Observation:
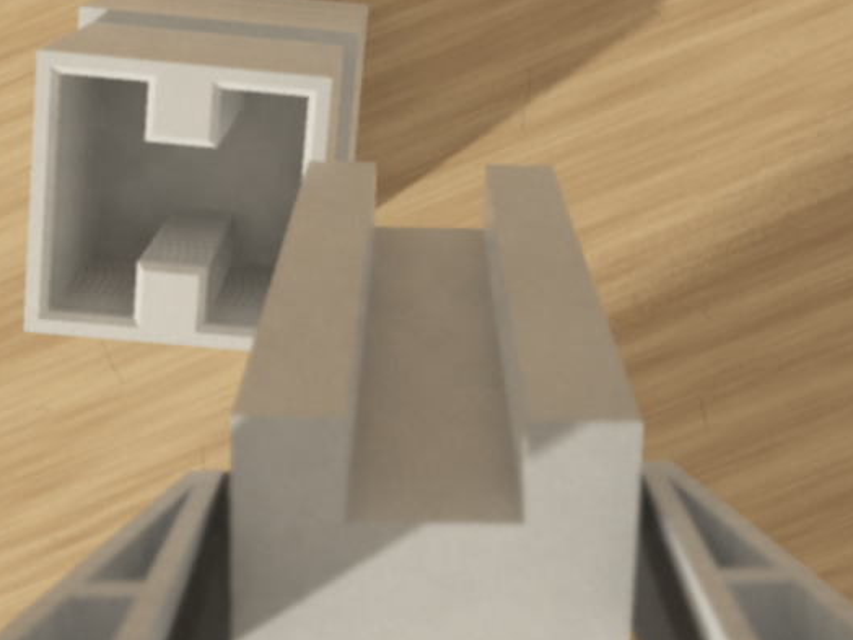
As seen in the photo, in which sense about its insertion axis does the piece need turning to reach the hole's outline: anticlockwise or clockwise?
clockwise
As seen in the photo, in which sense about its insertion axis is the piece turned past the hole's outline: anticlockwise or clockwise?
anticlockwise
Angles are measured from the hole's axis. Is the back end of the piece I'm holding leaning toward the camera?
No.
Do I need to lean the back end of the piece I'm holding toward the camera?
Yes.
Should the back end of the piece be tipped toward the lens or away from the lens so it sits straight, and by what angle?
Toward the lens, 2°
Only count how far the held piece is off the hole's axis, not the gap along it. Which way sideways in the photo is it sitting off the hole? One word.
right
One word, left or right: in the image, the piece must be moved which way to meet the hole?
left
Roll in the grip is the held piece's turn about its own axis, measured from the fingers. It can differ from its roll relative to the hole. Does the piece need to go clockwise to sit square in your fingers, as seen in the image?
No
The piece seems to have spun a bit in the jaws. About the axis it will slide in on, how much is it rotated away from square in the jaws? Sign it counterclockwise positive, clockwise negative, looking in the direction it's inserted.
-2°
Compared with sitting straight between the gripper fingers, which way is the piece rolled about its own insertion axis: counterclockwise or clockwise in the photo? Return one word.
clockwise
